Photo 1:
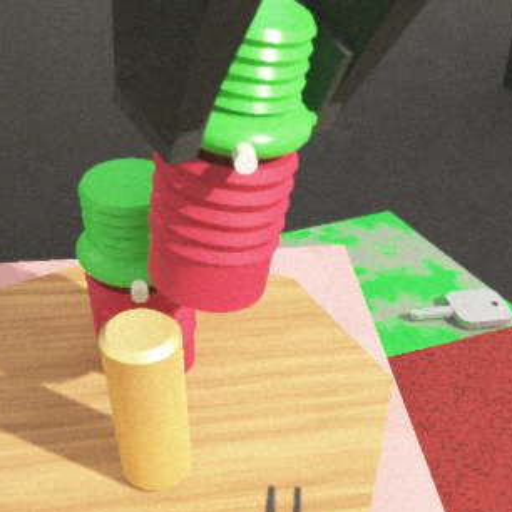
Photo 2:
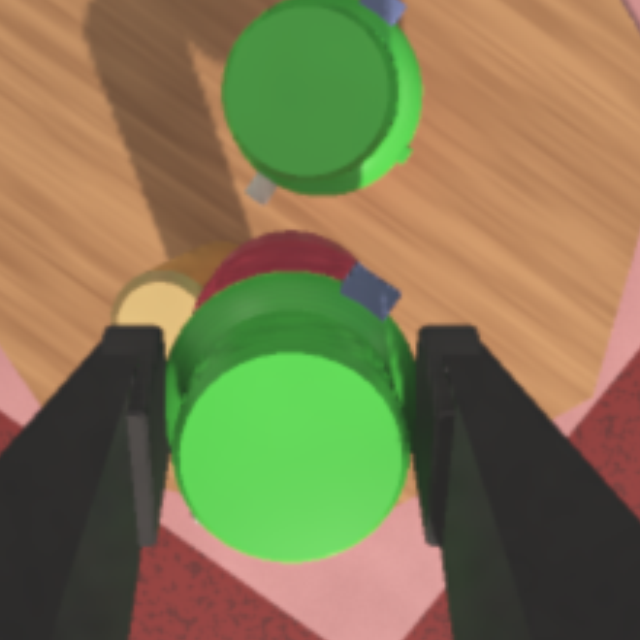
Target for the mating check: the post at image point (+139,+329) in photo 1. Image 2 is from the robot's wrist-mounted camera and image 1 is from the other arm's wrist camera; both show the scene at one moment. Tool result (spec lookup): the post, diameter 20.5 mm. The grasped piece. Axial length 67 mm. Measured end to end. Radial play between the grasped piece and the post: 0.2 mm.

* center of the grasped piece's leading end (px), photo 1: [207, 276]
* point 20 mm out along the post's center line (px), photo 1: [130, 263]
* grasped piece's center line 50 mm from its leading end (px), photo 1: [237, 88]
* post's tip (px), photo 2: [161, 327]
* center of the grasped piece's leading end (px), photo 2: [290, 318]
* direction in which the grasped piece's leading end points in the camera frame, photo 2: [0.00, -0.30, 0.95]
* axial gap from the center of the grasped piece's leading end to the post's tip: 0.0031 m
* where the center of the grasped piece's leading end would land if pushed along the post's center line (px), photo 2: [293, 315]
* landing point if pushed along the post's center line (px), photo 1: [207, 285]
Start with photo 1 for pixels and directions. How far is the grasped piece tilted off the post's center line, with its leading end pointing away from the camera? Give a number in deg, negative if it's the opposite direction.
-1.2
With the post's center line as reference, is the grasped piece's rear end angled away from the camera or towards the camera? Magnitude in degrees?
away, 1.2°
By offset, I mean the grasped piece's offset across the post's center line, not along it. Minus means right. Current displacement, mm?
-18.2 mm
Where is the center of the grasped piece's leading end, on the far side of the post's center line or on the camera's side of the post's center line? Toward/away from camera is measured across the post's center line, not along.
far side
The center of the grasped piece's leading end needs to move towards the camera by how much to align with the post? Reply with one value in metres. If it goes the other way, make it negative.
0.0163
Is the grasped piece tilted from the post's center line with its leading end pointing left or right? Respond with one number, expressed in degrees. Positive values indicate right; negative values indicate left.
-9.4
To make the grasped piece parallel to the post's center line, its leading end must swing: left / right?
right
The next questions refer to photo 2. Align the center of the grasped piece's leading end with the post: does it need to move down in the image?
yes
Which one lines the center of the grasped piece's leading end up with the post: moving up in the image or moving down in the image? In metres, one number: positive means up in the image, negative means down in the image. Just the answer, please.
-0.0027
